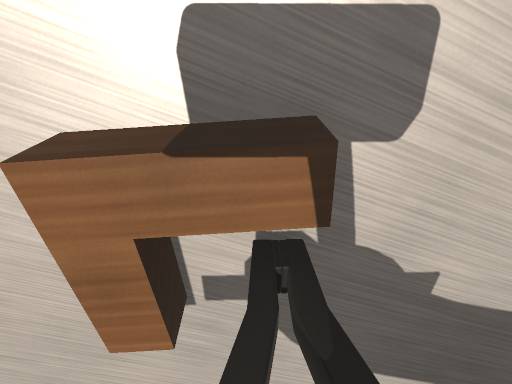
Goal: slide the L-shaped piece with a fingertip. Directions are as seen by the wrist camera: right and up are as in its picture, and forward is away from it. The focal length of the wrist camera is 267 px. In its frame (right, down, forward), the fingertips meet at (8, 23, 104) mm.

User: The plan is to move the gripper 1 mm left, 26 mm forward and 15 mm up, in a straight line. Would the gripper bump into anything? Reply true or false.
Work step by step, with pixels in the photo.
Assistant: Path of the gripper's tip: (277, 252) to (271, 209)
Height above the table: 7 mm to -23 mm
After 7 mm, a finger hits the table at (271, 228).
Answer: true

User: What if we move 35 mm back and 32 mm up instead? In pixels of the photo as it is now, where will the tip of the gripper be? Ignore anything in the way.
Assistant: (288, 158)
